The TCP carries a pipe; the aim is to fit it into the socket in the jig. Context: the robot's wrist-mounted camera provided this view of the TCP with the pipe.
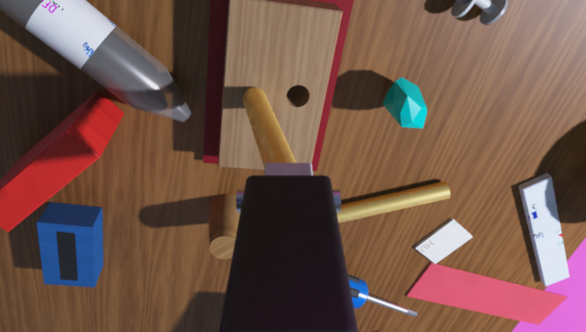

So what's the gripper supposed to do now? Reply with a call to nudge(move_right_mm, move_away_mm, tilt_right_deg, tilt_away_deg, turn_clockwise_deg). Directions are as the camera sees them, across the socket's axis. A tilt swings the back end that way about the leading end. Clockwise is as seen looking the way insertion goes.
nudge(20.1, 3.8, -7, -1, 0)
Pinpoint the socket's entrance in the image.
[297, 96]
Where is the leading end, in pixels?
[254, 98]
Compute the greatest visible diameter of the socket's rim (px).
23
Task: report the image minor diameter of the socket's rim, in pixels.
22
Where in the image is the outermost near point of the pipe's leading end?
[251, 87]
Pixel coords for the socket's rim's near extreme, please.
[296, 85]
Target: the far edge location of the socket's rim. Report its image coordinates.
[299, 106]
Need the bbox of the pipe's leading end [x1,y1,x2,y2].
[242, 87, 265, 109]
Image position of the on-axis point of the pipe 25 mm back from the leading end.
[263, 121]
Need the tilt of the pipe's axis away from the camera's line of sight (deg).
23.3
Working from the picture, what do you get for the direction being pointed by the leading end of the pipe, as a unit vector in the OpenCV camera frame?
[-0.21, -0.52, 0.83]
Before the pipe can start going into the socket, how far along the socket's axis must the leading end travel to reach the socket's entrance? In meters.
0.001 m
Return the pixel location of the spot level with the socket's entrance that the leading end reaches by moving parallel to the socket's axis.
[254, 97]
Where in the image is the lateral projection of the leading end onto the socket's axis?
[298, 97]
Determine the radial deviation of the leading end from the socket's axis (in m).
0.020
